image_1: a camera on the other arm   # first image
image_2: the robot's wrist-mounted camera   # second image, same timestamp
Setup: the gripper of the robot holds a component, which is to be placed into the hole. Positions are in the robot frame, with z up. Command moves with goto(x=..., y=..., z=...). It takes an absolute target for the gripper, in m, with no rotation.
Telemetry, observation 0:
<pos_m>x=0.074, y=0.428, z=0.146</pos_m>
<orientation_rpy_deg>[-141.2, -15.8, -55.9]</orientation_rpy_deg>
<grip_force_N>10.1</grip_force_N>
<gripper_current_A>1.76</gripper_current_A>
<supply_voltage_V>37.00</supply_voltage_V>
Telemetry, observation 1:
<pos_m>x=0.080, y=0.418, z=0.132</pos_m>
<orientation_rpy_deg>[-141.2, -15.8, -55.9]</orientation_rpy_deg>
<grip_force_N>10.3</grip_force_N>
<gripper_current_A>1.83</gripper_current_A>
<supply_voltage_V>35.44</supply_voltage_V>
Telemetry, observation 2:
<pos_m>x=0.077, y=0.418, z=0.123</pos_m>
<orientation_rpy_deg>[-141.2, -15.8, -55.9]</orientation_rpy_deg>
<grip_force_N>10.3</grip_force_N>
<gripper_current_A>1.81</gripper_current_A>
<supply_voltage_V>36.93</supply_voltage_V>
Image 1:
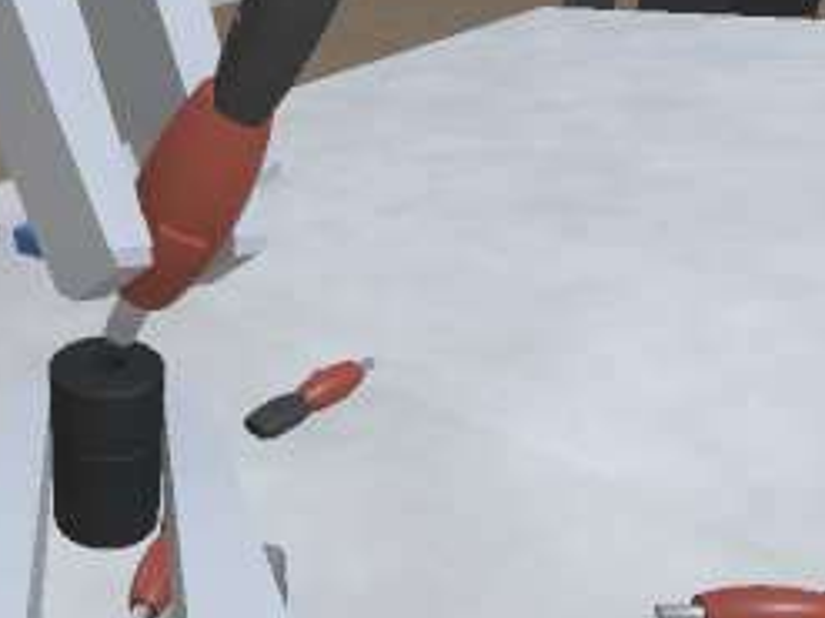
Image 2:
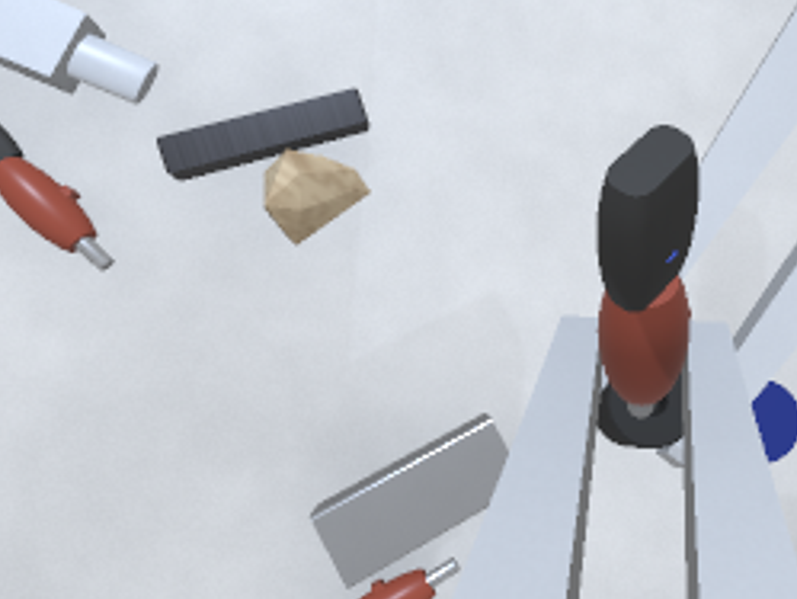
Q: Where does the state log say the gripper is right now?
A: x=0.077, y=0.418, z=0.123
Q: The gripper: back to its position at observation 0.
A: goto(x=0.074, y=0.428, z=0.146)
